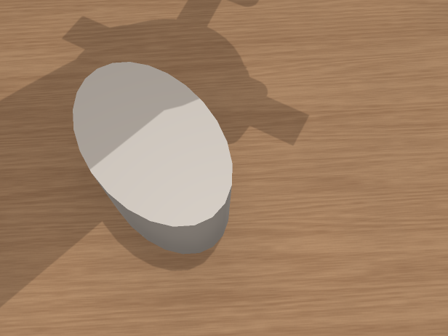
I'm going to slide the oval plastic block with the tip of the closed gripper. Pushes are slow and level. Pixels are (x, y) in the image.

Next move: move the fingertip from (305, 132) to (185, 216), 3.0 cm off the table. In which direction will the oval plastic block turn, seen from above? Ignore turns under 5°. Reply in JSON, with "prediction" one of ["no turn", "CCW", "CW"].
{"prediction": "CW"}
